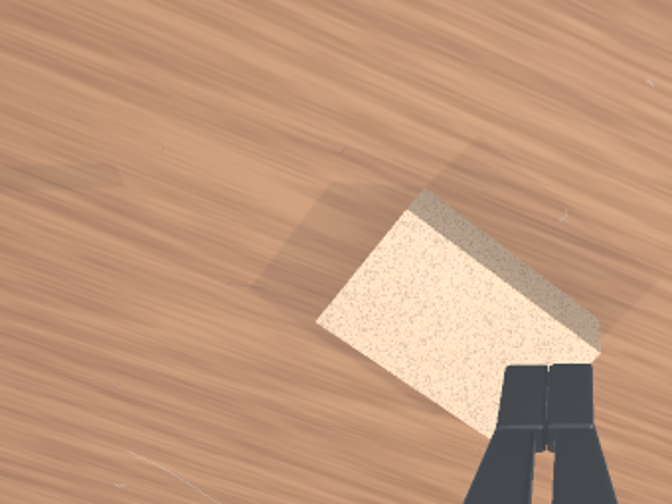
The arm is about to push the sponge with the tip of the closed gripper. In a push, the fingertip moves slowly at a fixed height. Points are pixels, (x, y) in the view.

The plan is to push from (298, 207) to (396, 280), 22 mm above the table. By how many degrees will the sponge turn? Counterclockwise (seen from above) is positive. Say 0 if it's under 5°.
0
